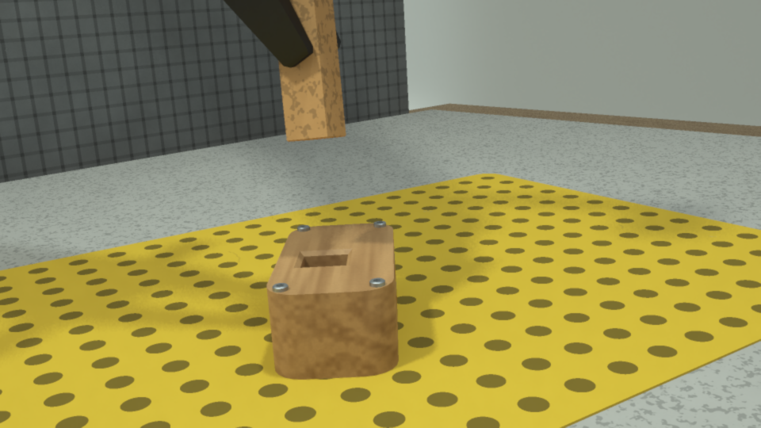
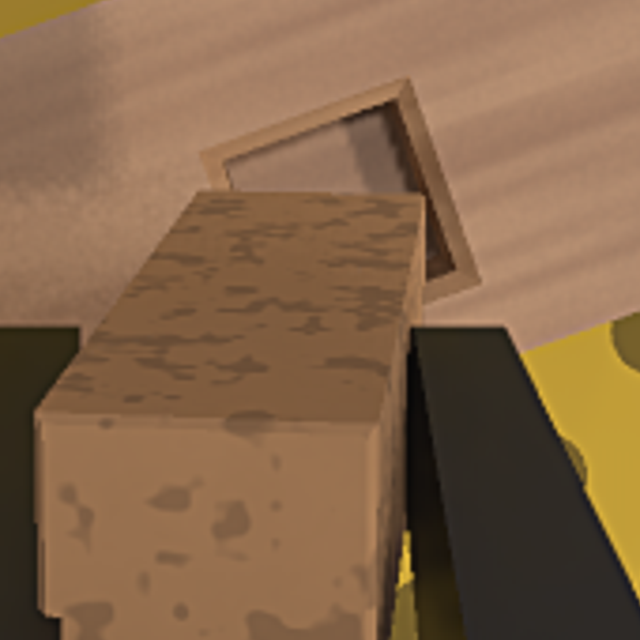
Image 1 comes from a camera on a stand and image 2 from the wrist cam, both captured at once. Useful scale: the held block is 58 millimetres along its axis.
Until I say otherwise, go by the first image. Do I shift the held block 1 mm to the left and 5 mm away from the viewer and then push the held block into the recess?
No. That move goes the wrong way. Tilt the held block's rear end 9° toward the viewer, pivoting on its tip. Twist it 20° anticlockwise, as seen from its rear end. Move the held block 1 mm to the left and 5 mm toward the viewer. Then push it straight in.

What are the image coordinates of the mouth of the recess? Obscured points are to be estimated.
(324, 258)

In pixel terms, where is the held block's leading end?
(317, 139)

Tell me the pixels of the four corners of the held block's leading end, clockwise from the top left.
(288, 141), (327, 137), (344, 136), (307, 140)

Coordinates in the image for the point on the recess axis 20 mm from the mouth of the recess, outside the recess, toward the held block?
(319, 205)

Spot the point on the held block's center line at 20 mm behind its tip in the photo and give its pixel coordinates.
(311, 83)

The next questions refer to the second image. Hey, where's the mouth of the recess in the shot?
(340, 217)

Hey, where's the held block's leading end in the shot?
(311, 301)

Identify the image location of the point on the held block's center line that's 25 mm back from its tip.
(275, 396)

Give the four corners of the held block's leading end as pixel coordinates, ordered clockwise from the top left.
(205, 195), (419, 199), (416, 407), (206, 400)

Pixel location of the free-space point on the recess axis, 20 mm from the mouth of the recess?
(356, 243)

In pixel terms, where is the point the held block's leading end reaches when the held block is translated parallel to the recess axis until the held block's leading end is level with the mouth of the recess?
(287, 232)

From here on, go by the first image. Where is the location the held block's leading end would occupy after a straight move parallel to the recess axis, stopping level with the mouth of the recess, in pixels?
(326, 253)
